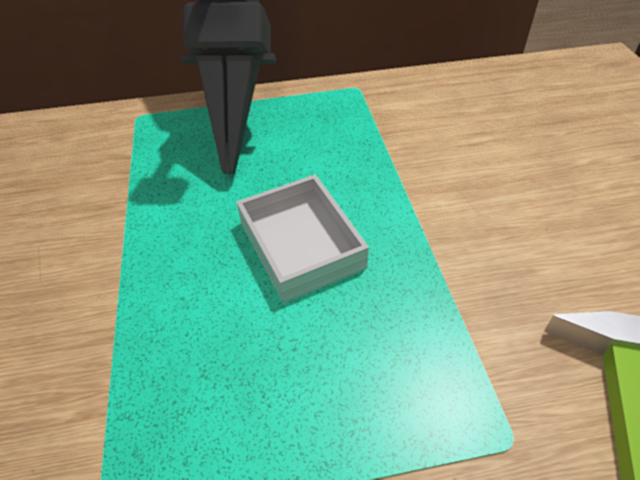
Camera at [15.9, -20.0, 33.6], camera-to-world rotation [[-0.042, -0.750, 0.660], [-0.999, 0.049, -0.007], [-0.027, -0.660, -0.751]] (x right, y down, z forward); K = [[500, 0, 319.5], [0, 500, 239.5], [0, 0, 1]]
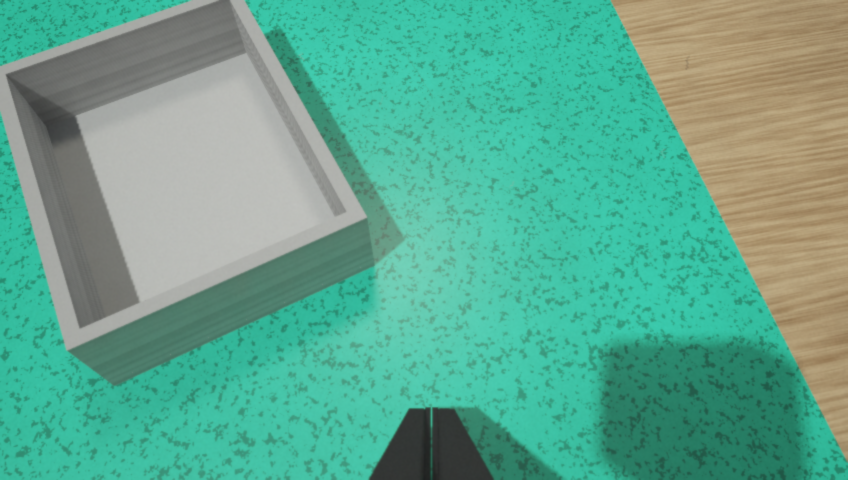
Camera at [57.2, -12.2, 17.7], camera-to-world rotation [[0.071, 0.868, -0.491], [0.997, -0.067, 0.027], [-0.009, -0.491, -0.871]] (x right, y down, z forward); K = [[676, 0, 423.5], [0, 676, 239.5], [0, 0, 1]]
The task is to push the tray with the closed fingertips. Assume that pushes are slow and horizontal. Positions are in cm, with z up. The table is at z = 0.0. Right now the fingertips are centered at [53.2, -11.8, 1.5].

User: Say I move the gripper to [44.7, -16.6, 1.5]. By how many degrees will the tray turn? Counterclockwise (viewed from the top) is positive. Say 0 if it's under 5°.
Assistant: 18

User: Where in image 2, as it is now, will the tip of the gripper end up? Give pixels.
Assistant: [249, 152]

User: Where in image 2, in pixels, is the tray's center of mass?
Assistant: [185, 175]
